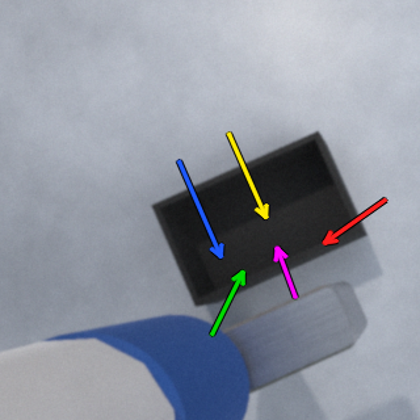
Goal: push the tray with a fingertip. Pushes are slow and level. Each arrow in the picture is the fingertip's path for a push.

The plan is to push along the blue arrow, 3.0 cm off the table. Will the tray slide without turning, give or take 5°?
No
